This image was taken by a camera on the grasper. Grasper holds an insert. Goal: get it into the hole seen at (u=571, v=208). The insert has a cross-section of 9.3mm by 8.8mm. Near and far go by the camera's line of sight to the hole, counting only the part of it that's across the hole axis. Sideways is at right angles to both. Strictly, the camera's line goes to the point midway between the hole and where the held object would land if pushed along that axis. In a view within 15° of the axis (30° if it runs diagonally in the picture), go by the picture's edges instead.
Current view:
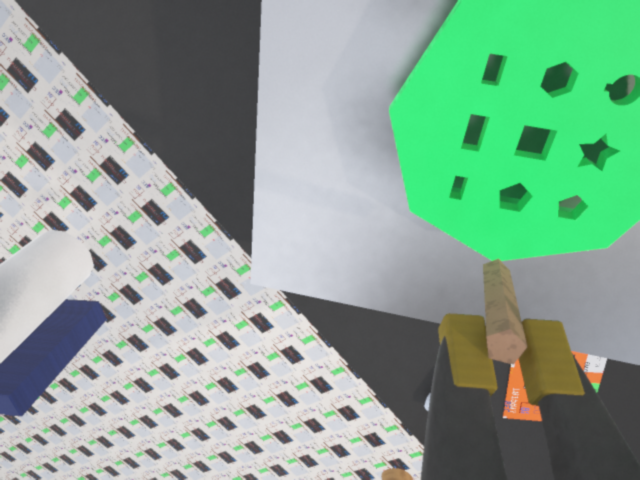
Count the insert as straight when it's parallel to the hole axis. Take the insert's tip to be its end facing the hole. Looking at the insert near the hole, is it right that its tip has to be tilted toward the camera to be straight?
Yes
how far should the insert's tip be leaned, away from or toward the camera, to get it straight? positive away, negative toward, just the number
-17°
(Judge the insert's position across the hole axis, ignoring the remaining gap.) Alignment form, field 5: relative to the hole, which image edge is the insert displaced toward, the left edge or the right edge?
Left edge
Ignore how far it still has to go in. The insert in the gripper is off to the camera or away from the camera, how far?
Away from the camera, 3.7 mm.
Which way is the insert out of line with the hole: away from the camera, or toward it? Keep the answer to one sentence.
It is out of line away from the camera.
